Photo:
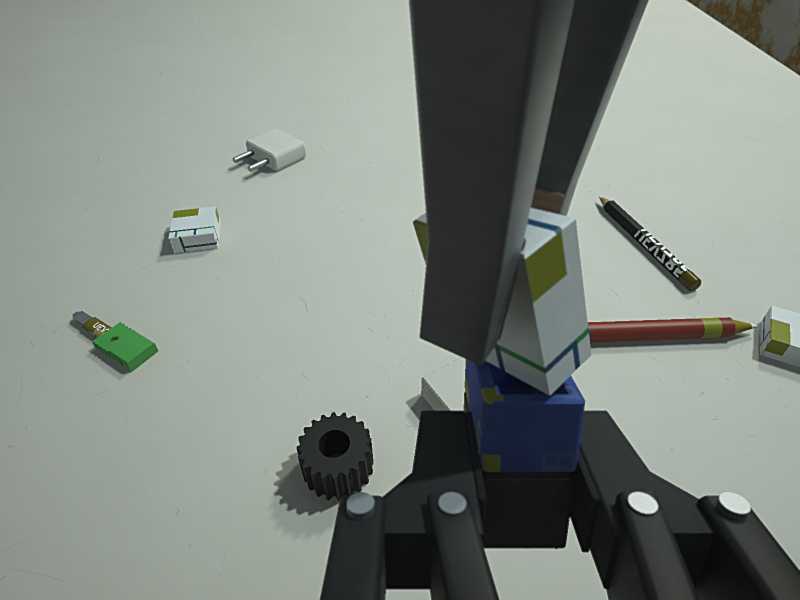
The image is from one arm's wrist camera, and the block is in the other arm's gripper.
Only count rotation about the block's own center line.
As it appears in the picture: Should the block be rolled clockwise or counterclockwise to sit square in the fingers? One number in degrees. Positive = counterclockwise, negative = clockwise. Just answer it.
21.9
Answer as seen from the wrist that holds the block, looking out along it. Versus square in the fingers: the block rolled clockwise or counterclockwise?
Clockwise
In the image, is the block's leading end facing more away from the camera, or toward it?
Away
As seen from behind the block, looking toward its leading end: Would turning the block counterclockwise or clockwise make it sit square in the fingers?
Counterclockwise
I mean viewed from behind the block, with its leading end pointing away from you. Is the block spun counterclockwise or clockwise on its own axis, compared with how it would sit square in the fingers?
Clockwise
